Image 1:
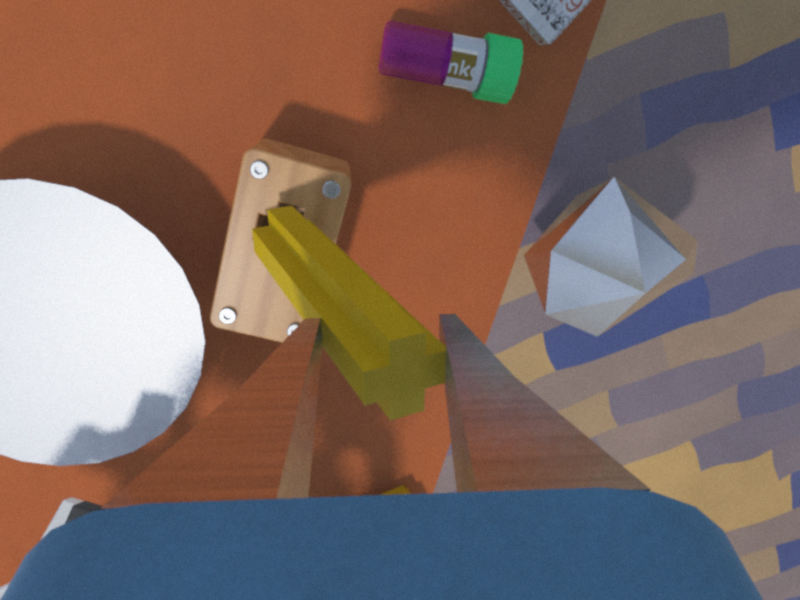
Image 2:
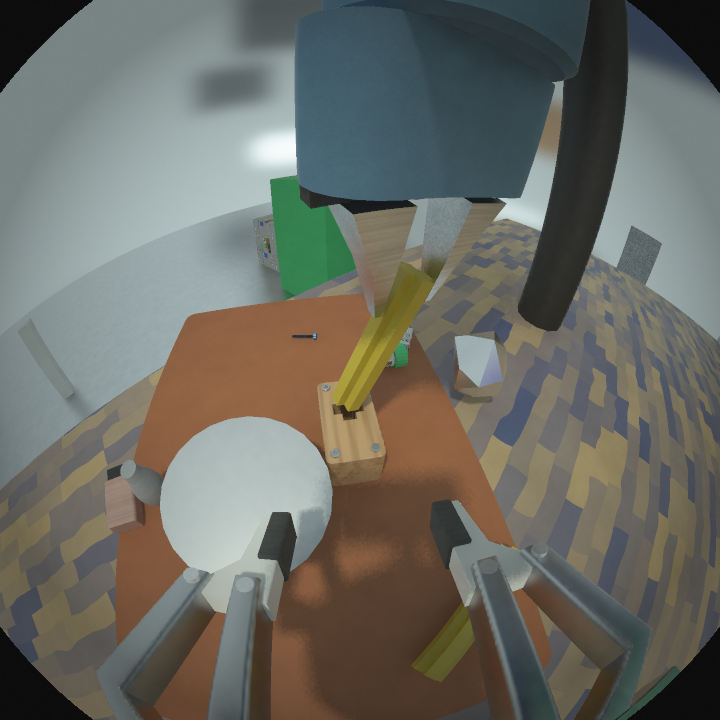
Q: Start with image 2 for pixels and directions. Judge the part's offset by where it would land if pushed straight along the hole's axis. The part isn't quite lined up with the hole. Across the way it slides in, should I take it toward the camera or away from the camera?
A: toward
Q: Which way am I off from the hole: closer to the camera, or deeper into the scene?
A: Deeper into the scene.
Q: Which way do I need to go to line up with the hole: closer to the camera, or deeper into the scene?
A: Closer to the camera.
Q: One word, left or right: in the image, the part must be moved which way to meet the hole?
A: right
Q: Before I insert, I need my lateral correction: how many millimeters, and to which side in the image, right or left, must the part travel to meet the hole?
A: 0.7 mm, right
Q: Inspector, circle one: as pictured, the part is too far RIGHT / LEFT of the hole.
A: Left
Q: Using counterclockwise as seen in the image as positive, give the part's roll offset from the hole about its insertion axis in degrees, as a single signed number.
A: 18
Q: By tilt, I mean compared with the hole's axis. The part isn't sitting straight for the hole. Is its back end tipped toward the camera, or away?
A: Away
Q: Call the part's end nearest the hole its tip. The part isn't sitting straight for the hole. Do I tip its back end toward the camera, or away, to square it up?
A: Toward
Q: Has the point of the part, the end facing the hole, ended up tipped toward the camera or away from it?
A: Toward the camera
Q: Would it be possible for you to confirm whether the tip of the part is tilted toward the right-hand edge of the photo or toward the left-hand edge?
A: It is tilted toward the left-hand edge.
